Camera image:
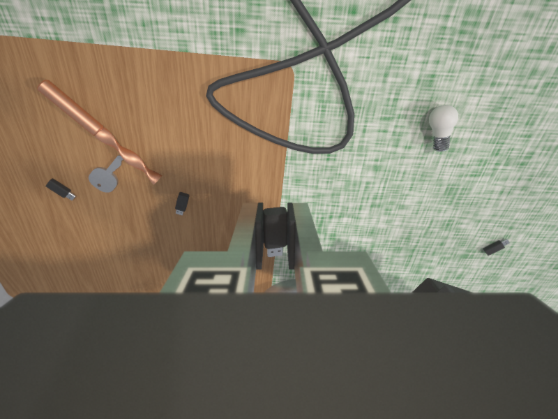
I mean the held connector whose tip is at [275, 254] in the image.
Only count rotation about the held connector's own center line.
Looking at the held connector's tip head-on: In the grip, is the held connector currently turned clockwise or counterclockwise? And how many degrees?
Clockwise, 11°
